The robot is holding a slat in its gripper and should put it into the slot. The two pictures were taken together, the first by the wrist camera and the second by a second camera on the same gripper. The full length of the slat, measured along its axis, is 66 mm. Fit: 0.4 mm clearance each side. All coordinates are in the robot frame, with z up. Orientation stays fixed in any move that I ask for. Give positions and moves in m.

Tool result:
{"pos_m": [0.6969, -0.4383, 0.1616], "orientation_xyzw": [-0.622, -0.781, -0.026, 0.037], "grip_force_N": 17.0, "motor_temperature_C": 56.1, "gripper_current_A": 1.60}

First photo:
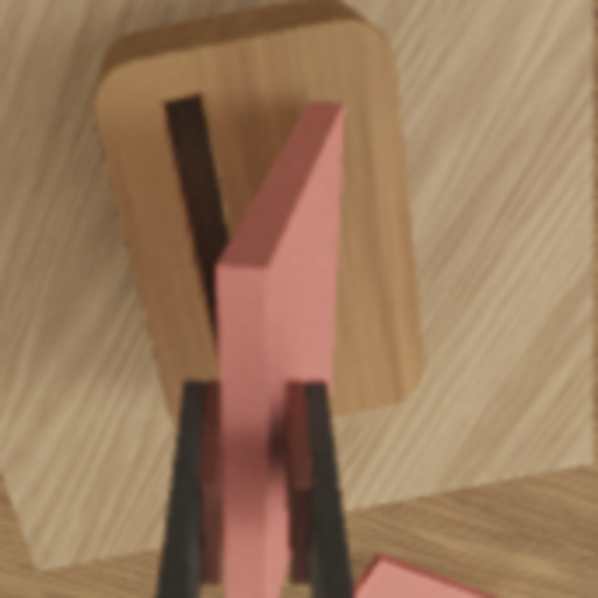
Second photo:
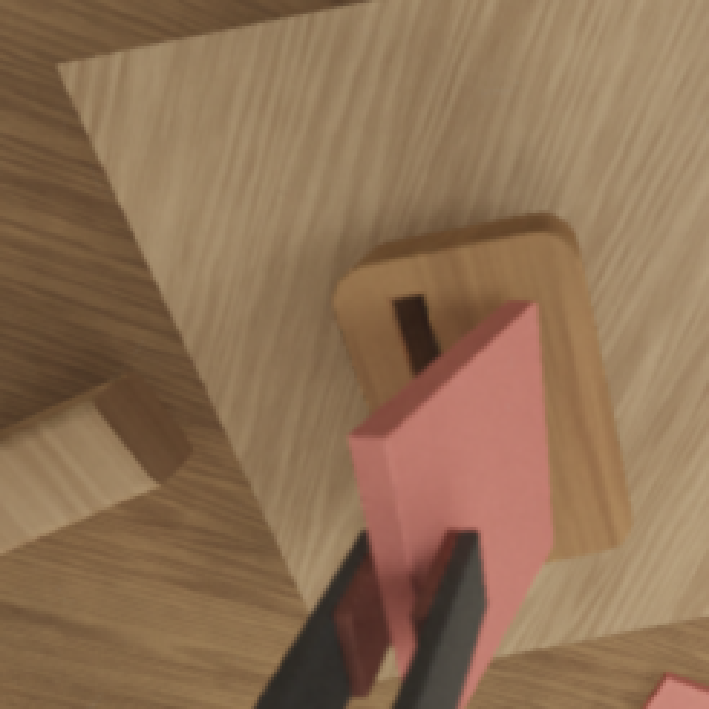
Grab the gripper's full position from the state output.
[0.6969, -0.4383, 0.1616]
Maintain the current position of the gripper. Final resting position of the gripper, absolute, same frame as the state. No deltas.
[0.6969, -0.4383, 0.1616]
